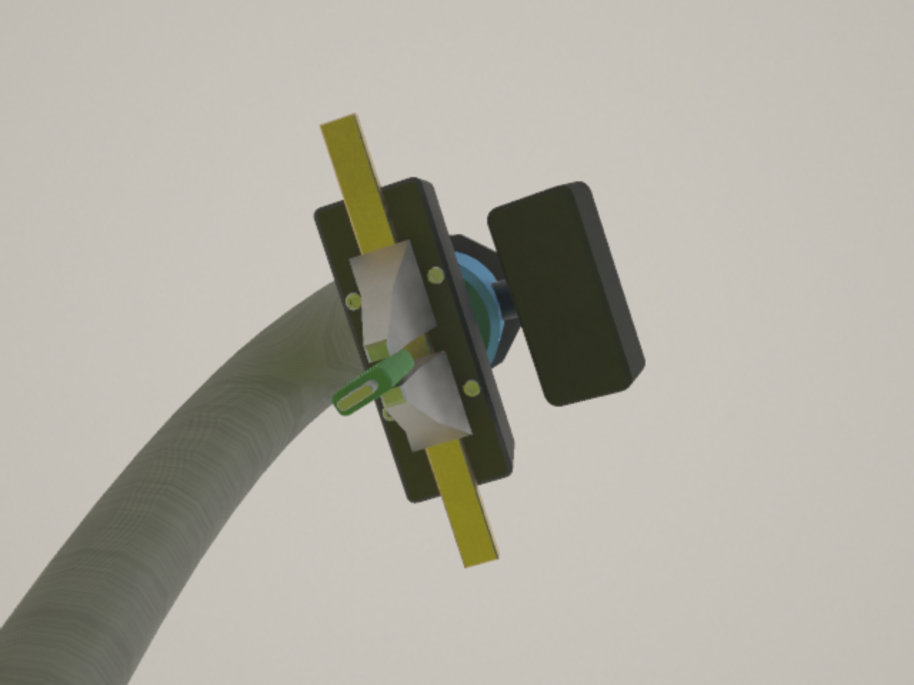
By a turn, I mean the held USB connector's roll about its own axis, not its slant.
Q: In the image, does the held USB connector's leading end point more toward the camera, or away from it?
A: toward

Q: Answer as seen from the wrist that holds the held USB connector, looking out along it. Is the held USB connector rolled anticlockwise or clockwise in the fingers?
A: clockwise
